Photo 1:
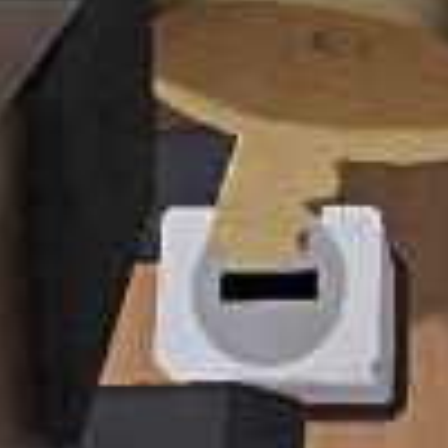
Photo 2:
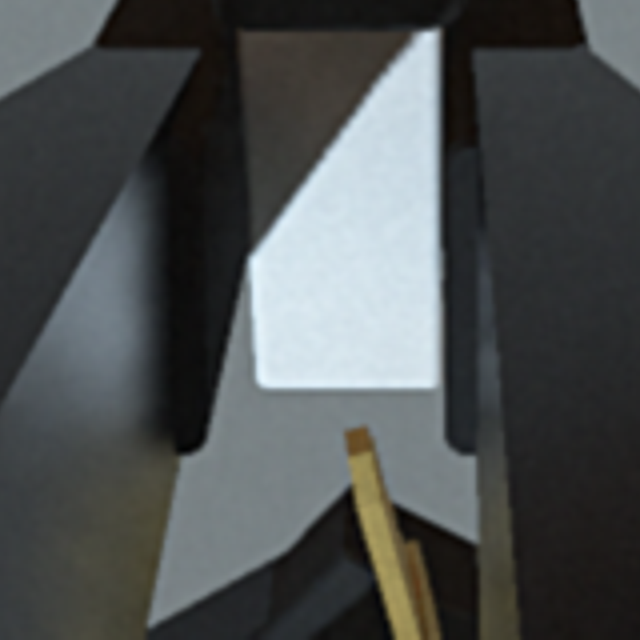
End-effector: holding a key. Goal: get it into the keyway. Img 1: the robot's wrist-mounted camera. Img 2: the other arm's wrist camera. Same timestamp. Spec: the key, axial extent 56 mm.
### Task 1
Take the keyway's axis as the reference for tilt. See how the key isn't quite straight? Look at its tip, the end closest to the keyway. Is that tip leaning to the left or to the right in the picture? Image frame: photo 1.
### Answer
Left
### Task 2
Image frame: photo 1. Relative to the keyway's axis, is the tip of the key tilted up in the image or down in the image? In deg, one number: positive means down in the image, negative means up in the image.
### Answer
8
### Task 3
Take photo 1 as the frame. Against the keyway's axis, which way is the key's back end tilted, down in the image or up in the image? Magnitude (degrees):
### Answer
up, 8 degrees
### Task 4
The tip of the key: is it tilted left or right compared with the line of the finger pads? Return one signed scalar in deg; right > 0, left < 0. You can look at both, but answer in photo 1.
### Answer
-11
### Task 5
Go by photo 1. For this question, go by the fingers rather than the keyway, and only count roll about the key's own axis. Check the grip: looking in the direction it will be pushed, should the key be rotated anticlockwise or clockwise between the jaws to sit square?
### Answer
It should be rotated anticlockwise between the jaws.
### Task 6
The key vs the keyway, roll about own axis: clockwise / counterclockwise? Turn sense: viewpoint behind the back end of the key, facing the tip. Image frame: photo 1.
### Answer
clockwise
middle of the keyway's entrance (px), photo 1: (269, 285)
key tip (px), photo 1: (252, 257)
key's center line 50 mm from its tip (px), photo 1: (341, 28)
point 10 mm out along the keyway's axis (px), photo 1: (258, 267)
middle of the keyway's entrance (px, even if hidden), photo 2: (354, 290)
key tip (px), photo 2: (357, 441)
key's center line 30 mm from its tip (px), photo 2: (409, 621)
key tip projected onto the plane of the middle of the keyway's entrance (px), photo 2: (353, 290)
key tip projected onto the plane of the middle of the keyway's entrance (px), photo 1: (269, 286)
